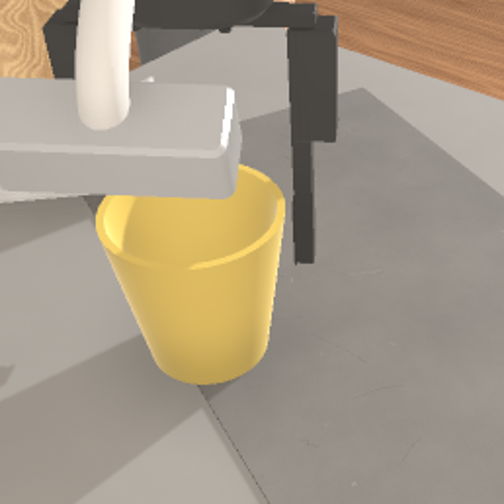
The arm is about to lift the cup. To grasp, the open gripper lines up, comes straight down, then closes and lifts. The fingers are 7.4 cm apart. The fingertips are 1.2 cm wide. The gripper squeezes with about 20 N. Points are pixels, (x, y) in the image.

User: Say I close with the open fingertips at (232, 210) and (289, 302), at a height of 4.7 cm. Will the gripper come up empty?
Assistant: Yes
